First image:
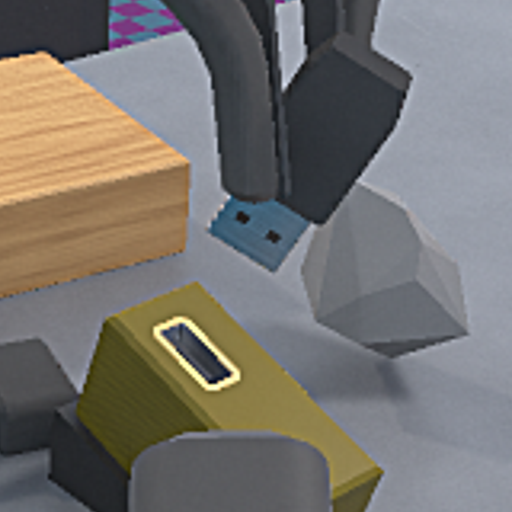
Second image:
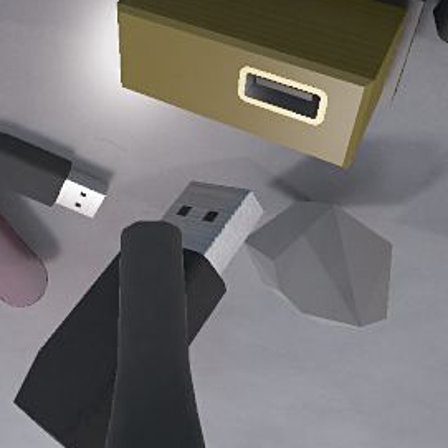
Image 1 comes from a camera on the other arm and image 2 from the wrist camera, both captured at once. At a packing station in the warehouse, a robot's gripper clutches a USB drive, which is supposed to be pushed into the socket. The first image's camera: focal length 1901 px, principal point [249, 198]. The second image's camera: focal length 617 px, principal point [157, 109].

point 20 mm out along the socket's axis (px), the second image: [231, 175]
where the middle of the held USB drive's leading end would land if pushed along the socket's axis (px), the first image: [205, 347]
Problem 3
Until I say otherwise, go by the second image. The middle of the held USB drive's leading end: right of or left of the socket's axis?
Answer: right
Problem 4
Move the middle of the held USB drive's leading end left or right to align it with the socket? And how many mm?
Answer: left, 1.0 mm
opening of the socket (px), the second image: [281, 95]
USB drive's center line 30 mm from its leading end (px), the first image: [344, 100]
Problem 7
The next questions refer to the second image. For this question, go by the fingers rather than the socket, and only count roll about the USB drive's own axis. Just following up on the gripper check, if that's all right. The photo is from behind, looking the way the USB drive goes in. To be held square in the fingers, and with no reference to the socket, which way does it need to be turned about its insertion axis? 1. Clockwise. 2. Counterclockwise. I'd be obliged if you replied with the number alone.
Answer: 1
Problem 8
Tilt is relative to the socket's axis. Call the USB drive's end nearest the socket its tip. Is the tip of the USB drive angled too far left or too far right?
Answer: Too far right
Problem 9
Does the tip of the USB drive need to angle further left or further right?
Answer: Further left
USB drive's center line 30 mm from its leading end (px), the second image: [92, 375]
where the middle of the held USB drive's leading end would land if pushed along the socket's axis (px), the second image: [281, 106]
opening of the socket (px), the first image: [196, 353]
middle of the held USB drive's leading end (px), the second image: [226, 195]
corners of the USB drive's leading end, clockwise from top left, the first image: [213, 216], [281, 259], [273, 275], [204, 231]
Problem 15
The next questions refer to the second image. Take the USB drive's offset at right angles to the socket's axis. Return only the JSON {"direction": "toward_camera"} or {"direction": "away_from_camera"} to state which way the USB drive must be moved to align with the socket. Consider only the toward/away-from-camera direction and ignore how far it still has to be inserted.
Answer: {"direction": "toward_camera"}
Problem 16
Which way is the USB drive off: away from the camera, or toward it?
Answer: away
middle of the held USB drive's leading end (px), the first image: [243, 245]
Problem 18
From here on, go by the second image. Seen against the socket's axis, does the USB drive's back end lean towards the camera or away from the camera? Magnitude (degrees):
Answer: away, 12°
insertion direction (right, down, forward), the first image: [-0.27, 0.74, 0.62]
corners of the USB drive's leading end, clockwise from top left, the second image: [191, 179], [251, 188], [266, 211], [205, 200]
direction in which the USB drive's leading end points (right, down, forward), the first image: [-0.47, 0.69, 0.55]
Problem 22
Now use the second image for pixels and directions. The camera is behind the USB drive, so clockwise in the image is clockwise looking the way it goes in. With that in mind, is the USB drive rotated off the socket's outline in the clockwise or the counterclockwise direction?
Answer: It's rotated off in the counterclockwise direction.
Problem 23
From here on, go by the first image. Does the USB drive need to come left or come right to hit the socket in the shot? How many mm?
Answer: Left, 1.0 mm
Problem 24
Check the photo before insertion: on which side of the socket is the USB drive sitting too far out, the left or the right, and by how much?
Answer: The right, 1.0 mm
